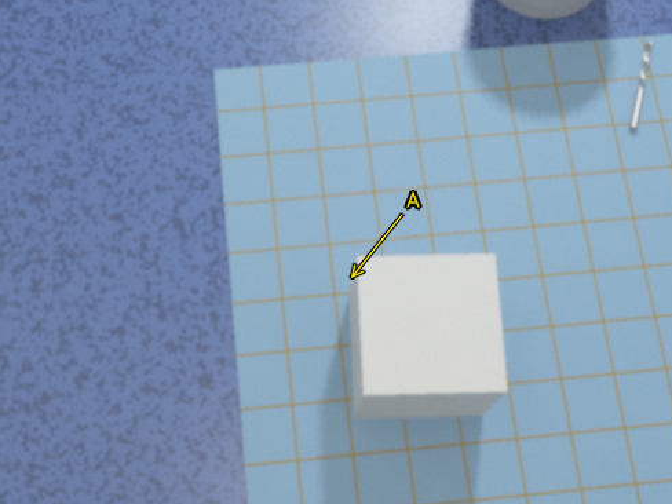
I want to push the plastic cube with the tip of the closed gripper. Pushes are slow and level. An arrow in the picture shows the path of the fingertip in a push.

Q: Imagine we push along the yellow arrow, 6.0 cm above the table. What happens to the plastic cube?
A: It slides, and turns counterclockwise by about 25° (seen from above).
